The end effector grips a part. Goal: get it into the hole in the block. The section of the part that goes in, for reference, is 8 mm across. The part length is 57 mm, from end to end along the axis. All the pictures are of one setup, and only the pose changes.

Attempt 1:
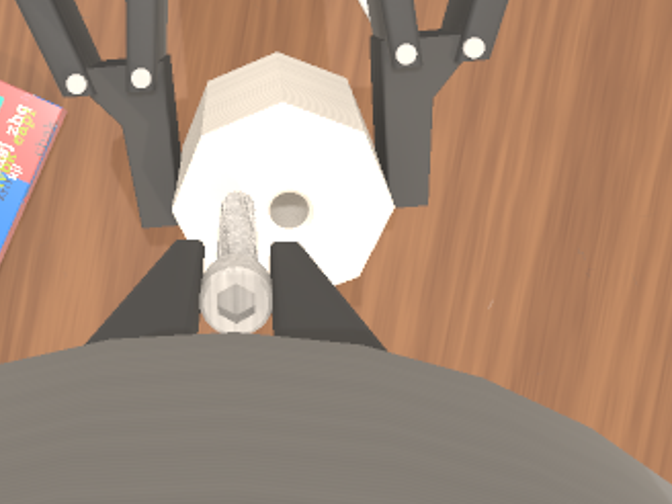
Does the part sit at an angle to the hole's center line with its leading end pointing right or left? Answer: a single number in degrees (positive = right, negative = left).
-1
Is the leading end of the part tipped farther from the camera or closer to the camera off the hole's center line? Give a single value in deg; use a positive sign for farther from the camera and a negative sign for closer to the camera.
9
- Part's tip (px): [237, 207]
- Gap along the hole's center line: 3.4 mm

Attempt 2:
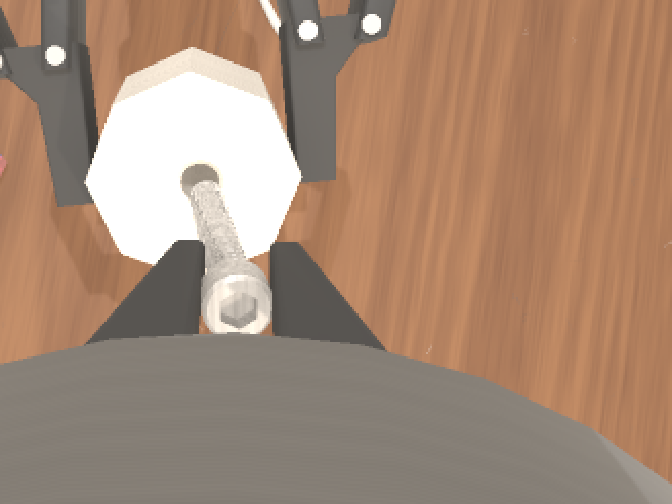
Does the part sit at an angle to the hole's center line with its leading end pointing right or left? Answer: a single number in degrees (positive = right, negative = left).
-5
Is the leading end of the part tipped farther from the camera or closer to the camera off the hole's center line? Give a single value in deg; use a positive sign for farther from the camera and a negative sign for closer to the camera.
-3
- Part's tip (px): [206, 196]
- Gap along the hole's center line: 10.3 mm

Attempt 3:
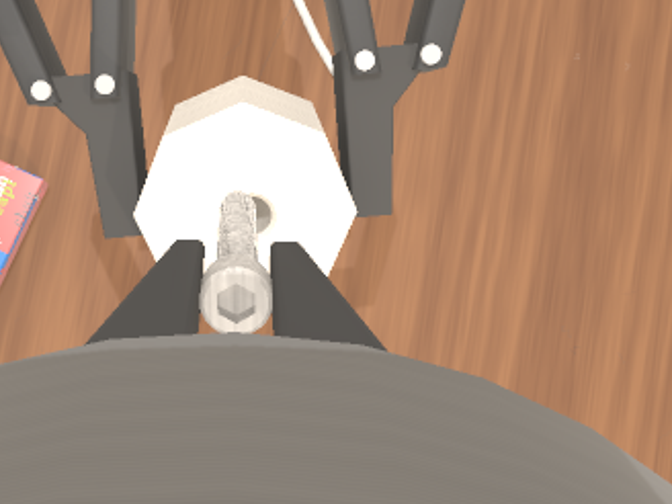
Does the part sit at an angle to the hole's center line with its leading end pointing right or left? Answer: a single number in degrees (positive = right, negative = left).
0
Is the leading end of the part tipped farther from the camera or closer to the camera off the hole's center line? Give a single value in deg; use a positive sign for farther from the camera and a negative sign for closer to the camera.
0
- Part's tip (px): [237, 207]
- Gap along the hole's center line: 1.8 mm

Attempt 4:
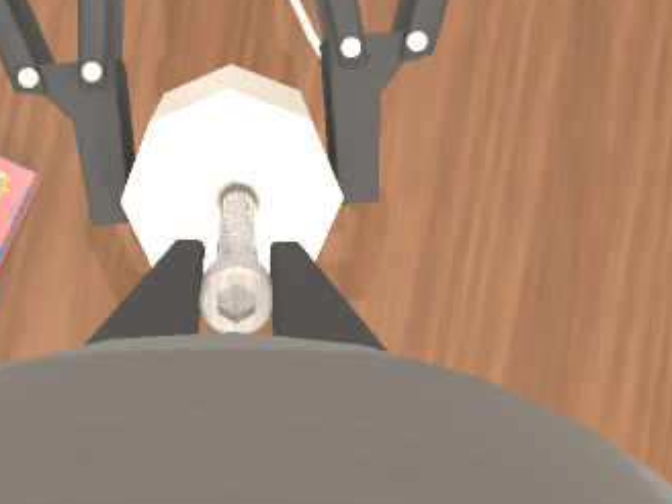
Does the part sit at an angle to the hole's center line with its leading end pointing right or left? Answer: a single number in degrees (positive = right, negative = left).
0
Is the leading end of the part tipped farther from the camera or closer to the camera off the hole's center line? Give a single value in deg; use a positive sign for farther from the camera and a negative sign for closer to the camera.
0
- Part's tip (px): [237, 207]
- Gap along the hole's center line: 3.0 mm

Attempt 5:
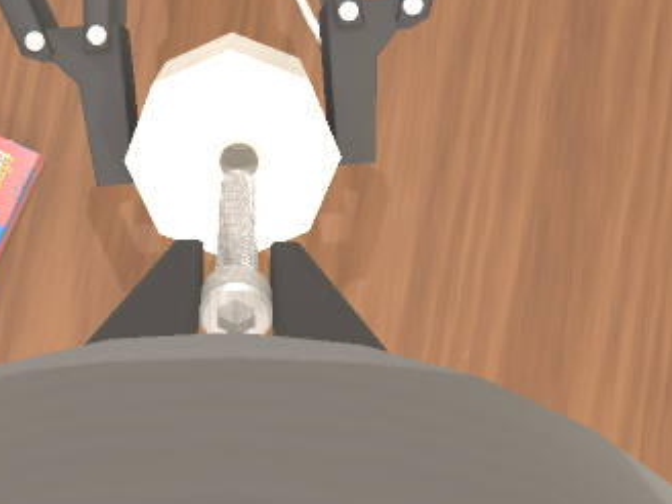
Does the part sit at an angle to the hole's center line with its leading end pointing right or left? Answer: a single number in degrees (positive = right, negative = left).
0
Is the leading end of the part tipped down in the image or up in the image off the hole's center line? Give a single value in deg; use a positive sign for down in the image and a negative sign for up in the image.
-8
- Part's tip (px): [238, 184]
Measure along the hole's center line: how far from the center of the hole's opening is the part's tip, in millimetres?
Hard to tell when looking along the axis: probably 0 to 17 mm. A look from the side would help.

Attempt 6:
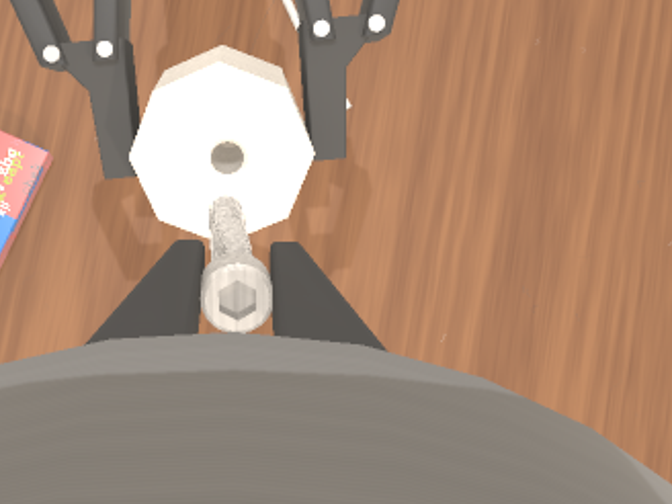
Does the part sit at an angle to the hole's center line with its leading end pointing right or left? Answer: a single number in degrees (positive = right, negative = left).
-3
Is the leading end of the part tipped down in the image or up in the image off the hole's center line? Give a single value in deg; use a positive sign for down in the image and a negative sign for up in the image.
2
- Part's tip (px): [225, 212]
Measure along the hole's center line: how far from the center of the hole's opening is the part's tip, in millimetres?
Hard to tell when looking along the axis: probably 26 to 52 mm. A look from the side would help.

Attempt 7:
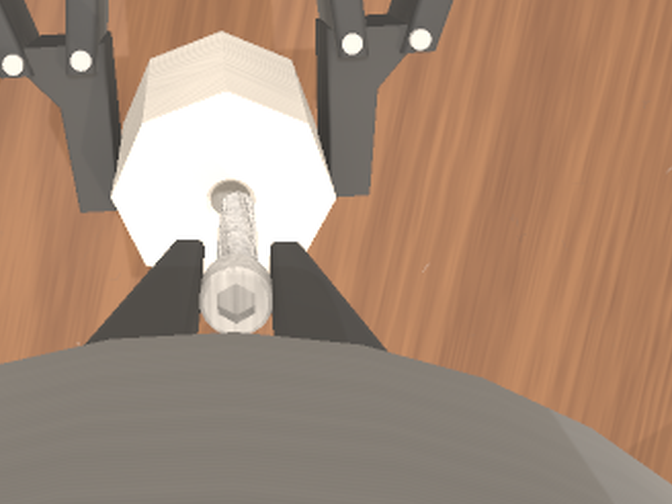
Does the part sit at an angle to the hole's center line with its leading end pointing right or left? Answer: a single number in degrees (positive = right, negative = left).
2
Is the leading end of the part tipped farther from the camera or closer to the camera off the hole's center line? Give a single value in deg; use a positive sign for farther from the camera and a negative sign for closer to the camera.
13
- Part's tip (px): [237, 207]
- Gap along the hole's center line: 1.6 mm
